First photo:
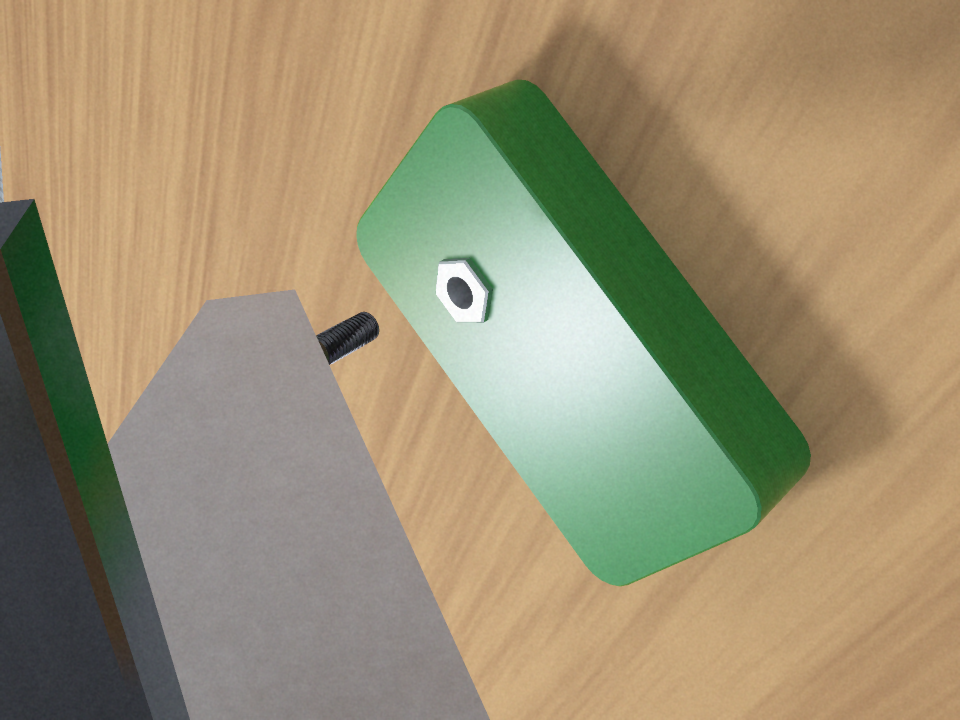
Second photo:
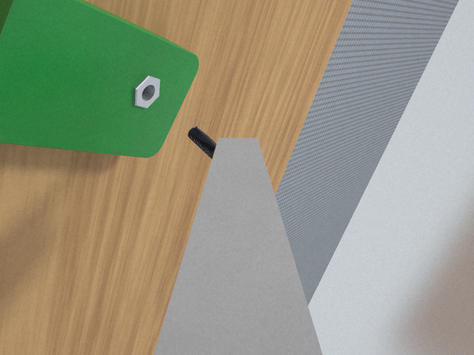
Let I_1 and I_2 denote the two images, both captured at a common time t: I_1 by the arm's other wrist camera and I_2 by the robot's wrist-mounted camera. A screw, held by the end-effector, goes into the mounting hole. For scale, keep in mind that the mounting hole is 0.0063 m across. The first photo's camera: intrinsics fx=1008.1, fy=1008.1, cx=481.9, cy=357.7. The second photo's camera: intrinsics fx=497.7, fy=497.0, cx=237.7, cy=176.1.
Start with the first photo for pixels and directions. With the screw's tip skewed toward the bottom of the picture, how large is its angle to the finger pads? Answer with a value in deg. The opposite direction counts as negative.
5

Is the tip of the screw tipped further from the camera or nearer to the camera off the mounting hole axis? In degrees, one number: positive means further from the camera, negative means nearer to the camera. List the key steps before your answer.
Tip at (367, 325)
10 mm back along its center line: (325, 348)
If it were straight, that would be at (320, 351)
The difference has a component of 5.7 px nearer to the camera
At about 3.55 px/mm, that's 5.7 / 3.55 = 1.6 mm
Its rear end leans asin(1.6 / 10) = 9° that way, so its tip points further from the camera
Answer: 9

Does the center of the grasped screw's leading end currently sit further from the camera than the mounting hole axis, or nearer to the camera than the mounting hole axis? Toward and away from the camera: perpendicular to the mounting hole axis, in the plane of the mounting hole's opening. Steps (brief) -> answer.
The first photo: tip at (367, 325), mounting hole at (459, 293)
The second photo: tip at (193, 131), mounting hole at (148, 92)
Let g be the gap along the axis, d the offset away from the first photo's camera, and s the offset downward in the first photo
s ≈ -2.5 mm
In the first photo it looks 15.2 mm out along the axis: 0.76 g + 0.65 d + 0.01 s = 15.2
In the second photo it looks 3.4 mm across the axis (down is positive): -1.0 d - 0.03 s = 3.4
Solving: g = 22.9 mm, d = -3.3 mm
Answer: nearer

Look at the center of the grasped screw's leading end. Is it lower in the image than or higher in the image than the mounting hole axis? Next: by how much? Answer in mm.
2.5 mm higher
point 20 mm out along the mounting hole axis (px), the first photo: (377, 338)
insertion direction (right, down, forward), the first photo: [0.65, -0.41, 0.64]
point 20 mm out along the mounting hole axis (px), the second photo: (189, 117)
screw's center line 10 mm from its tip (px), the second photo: (211, 149)
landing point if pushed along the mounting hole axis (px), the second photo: (147, 103)
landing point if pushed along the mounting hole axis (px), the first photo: (463, 274)
